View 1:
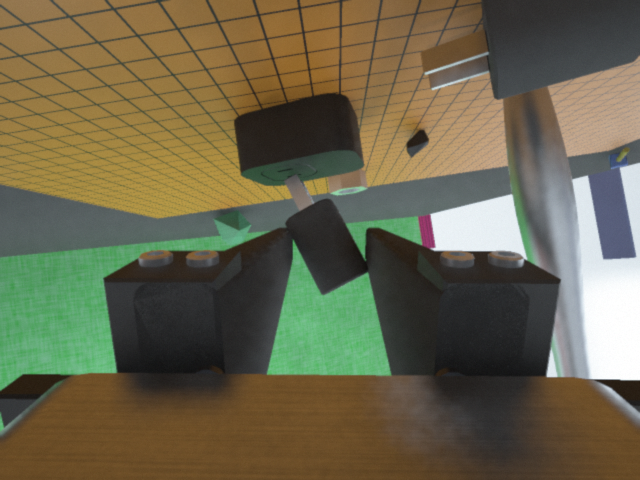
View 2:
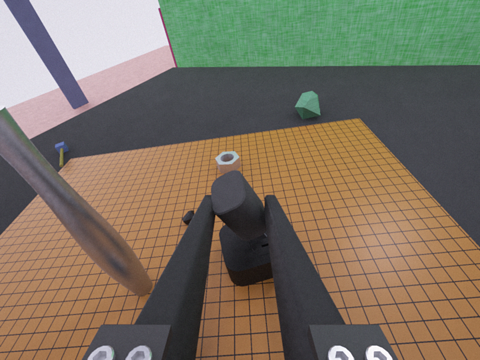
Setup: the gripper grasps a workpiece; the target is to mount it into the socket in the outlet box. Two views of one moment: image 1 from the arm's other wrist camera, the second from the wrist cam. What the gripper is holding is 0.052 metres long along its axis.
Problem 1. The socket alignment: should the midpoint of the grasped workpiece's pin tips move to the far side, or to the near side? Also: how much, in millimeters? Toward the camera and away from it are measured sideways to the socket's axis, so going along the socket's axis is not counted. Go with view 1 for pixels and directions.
Near side, 4.3 mm
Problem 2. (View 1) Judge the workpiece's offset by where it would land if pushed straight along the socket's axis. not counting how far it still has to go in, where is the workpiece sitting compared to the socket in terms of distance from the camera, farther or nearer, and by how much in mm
farther, 4.3 mm
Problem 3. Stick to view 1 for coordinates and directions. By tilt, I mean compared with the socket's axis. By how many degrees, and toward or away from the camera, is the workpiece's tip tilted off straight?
6 degrees, away from the camera.
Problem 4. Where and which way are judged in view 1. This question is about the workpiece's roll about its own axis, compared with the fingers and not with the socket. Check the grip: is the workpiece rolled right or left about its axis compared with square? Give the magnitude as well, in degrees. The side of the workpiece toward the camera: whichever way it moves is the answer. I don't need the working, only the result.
Left, 9°
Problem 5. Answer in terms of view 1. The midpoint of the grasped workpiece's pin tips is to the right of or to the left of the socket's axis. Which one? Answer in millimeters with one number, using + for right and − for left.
+1.1
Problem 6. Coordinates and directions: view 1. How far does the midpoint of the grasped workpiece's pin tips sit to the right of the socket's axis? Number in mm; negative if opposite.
+1.1
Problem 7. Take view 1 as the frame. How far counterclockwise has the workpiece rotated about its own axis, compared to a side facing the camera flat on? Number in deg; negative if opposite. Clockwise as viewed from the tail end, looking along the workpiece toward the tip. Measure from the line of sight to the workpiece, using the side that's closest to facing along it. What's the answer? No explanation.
+5
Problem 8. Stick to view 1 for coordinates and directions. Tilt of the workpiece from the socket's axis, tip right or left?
Left
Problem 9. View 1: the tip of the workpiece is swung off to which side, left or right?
left
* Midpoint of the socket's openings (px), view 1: x=289, y=173
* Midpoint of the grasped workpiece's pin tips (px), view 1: x=293, y=180
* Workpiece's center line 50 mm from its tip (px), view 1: x=345, y=278
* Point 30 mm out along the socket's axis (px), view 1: x=299, y=239
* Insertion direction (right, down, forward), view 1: [-0.14, -0.99, 0.05]
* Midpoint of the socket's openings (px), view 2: x=263, y=237
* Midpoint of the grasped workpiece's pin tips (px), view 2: x=261, y=231
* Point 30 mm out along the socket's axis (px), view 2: x=259, y=211
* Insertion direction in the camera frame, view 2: [0.14, 0.75, 0.65]
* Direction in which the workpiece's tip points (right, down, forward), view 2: [0.46, 0.61, 0.64]
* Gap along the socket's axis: 2.6 mm
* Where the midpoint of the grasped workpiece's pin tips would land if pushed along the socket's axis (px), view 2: x=261, y=233
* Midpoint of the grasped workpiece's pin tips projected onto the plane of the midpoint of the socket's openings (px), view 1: x=292, y=174
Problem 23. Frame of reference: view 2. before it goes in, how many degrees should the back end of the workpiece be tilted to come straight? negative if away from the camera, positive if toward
-4°
